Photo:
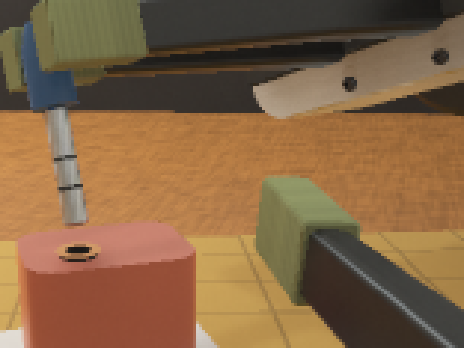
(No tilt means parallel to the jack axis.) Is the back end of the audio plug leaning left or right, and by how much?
Left, 8°
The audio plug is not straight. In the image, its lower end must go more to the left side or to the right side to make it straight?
left
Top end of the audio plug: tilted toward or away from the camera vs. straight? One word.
away
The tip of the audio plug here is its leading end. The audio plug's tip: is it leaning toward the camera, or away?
toward
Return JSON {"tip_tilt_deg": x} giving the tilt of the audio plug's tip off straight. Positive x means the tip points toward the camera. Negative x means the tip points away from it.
{"tip_tilt_deg": 16}
